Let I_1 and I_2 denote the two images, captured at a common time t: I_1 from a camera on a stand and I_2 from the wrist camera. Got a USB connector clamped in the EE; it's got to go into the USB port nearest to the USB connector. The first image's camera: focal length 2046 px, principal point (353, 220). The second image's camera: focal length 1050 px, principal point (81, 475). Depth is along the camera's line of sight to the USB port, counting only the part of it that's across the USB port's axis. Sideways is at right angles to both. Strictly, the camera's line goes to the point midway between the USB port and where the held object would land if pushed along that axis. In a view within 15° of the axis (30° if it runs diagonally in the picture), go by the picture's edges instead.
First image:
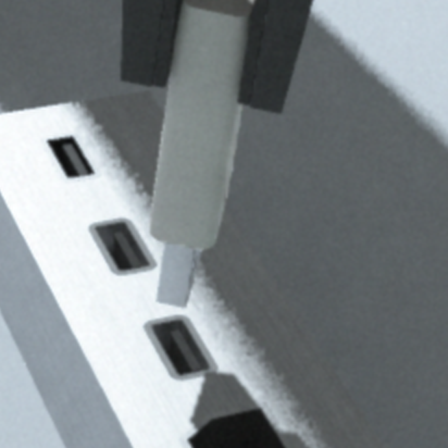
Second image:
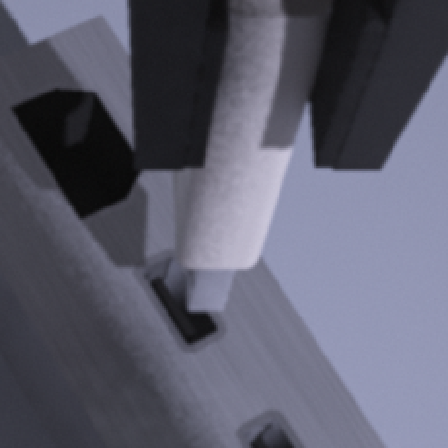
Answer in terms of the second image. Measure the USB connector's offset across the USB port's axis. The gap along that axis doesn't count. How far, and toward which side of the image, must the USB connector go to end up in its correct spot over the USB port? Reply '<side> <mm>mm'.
left 1.1mm
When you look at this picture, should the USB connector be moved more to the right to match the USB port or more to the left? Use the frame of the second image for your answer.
left
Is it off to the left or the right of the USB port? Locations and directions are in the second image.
right
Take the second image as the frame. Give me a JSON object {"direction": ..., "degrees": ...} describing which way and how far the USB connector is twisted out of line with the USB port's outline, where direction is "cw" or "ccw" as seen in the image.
{"direction": "cw", "degrees": 30}
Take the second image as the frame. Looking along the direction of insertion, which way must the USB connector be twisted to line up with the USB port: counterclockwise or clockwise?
counterclockwise
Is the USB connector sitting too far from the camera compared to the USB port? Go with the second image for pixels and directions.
No
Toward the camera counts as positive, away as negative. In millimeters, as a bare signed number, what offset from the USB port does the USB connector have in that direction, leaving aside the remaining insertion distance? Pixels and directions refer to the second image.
0.6
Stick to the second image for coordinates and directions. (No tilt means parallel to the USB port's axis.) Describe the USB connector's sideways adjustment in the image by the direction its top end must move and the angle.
Right, 7°
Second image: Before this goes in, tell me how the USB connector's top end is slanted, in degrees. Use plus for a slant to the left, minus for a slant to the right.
+7°
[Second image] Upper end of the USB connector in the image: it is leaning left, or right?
left
